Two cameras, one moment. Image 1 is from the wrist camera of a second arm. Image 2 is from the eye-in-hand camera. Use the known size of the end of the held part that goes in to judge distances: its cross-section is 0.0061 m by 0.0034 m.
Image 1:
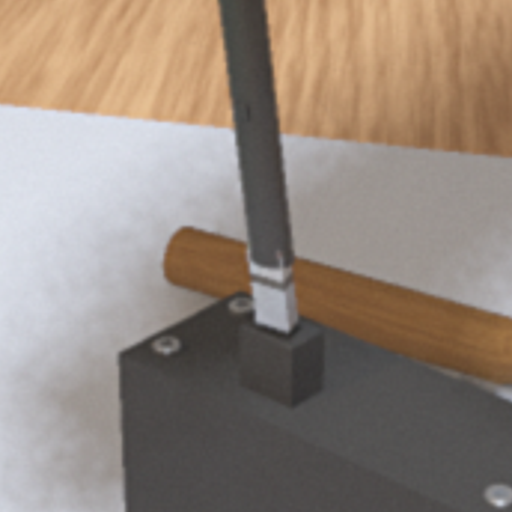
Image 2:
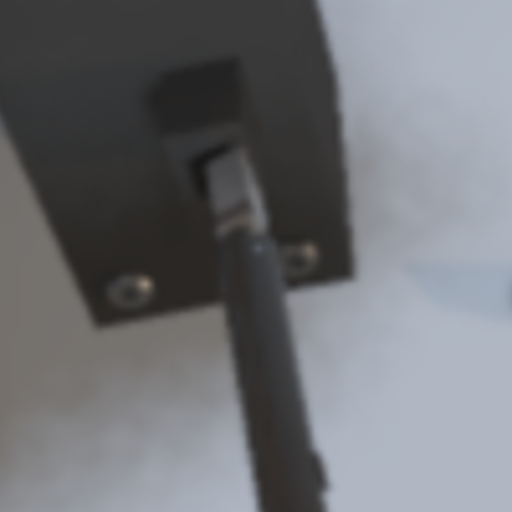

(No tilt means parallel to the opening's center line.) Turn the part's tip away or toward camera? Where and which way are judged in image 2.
away
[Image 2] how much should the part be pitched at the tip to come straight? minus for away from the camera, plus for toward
-2°
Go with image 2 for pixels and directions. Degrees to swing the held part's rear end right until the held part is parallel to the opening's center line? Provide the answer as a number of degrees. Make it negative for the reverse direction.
-6
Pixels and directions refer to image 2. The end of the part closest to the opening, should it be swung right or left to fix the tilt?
It should be swung right.
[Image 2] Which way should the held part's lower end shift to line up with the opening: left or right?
Left
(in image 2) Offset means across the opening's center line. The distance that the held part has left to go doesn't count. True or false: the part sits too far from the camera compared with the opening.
False
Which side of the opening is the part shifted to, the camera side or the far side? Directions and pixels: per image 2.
The camera side, 1.7 mm.
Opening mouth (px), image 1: (281, 326)
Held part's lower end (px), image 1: (279, 322)
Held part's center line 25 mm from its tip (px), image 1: (261, 170)
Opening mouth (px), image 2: (213, 175)
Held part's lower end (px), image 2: (231, 174)
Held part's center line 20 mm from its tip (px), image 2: (260, 335)
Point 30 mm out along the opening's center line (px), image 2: (215, 419)
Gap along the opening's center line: 2.0 mm
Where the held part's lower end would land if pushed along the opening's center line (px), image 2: (231, 160)
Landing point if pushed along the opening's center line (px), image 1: (279, 334)
